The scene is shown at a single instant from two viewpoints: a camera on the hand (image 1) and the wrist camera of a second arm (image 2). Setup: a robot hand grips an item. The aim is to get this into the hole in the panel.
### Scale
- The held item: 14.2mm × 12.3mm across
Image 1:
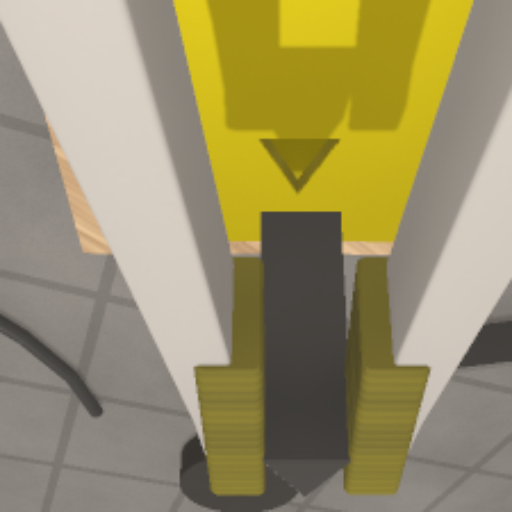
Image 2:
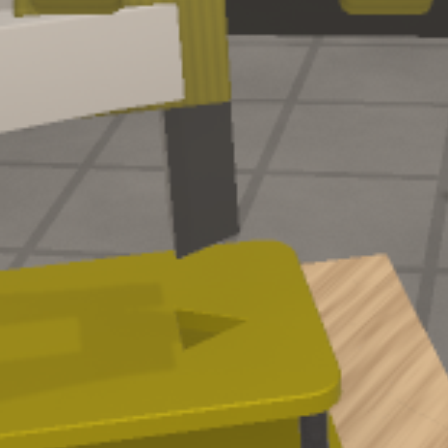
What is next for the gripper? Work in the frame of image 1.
It's lined up and straight, so push it straight in.
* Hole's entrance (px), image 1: x=298, y=158
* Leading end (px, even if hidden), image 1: x=300, y=227
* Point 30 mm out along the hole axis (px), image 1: x=301, y=280
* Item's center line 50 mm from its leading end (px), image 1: x=306, y=466
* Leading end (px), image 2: x=195, y=240
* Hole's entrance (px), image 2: x=202, y=325
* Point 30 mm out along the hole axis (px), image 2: x=190, y=178
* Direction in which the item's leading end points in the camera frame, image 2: [0.07, 0.93, 0.35]
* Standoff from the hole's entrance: 17.6 mm
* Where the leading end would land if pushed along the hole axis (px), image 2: x=202, y=325
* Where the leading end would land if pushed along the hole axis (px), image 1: x=298, y=158
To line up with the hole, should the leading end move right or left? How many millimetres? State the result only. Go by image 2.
Right, 0.1 mm
